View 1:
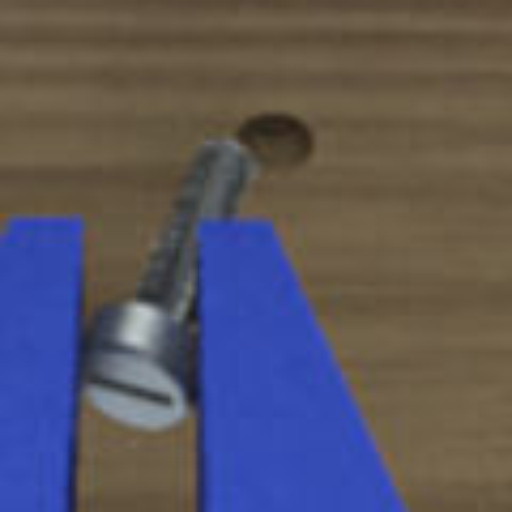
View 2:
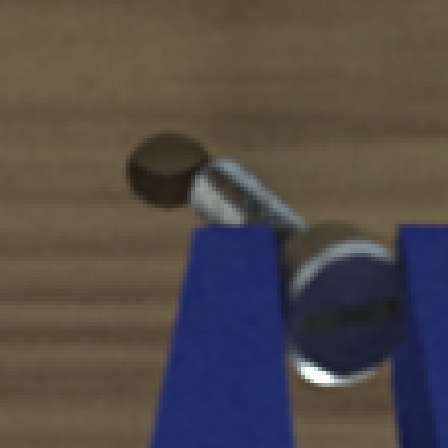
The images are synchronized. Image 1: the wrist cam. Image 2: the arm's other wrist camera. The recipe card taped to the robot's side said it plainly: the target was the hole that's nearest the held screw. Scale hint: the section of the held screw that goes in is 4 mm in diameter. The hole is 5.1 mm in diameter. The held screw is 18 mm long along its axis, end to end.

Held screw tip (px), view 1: (228, 158)
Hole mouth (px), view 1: (273, 144)
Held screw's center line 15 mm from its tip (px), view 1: (148, 346)
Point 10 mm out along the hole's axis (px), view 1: (278, 251)
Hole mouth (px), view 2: (169, 171)
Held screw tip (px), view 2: (220, 190)
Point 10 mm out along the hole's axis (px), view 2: (175, 270)
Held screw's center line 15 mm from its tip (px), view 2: (326, 291)
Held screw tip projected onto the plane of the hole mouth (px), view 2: (219, 174)
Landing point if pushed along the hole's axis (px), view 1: (227, 141)

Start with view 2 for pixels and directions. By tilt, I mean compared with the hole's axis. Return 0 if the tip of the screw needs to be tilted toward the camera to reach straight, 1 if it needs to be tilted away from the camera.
0

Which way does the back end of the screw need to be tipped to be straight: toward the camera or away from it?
The back end needs to be tipped away from the camera.

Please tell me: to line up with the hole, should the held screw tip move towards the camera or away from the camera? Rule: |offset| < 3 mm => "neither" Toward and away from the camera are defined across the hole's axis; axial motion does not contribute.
neither

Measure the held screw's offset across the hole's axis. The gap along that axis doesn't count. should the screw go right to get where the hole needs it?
no

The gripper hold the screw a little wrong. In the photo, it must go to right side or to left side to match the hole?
Left side

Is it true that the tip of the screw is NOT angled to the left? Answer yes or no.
no

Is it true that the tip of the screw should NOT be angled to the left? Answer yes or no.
yes
